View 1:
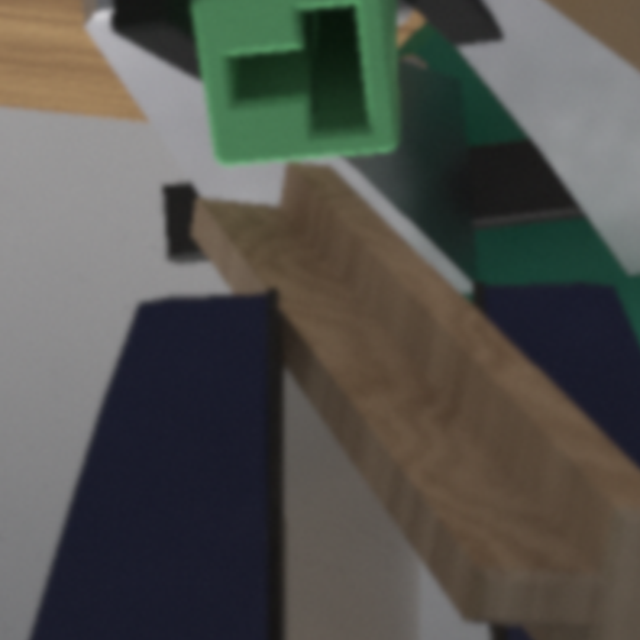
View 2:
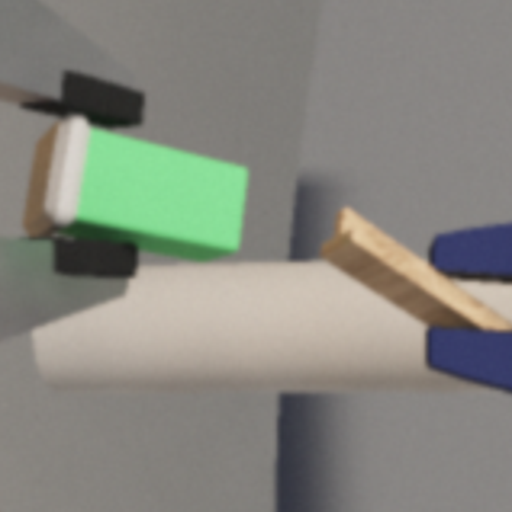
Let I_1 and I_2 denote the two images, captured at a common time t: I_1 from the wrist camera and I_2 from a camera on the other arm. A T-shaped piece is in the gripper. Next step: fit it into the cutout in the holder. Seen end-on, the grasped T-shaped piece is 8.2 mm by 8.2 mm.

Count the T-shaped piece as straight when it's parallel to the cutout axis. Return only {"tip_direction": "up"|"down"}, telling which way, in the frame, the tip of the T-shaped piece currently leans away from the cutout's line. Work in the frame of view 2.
{"tip_direction": "up"}
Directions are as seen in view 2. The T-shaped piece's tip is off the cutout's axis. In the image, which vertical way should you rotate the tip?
Down
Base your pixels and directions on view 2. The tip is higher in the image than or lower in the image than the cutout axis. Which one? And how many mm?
2 mm higher
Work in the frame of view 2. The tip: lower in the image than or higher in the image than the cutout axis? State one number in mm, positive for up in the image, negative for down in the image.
2
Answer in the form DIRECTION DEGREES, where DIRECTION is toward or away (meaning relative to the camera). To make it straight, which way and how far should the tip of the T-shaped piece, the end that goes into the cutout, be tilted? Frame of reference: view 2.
away 4
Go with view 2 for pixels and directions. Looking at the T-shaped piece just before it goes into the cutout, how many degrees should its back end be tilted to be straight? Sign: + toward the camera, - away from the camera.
+4°
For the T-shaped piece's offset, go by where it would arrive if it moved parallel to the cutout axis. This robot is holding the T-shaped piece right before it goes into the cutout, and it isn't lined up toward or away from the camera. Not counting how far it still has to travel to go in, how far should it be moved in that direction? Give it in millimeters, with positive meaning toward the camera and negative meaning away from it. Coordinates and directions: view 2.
-1 mm
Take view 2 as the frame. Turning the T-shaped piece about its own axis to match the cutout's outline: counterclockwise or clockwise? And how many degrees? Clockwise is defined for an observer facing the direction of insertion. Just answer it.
17 degrees counterclockwise
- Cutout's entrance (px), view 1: [296, 74]
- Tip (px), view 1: [256, 220]
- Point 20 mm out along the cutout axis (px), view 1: [286, 194]
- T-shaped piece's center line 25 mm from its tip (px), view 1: [353, 339]
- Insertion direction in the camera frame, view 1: [0.03, -0.48, 0.88]
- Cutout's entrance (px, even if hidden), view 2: [225, 217]
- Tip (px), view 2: [338, 228]
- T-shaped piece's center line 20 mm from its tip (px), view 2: [413, 280]
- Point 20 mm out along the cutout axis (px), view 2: [328, 240]
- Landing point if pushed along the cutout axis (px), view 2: [230, 203]
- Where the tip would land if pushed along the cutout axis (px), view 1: [270, 92]
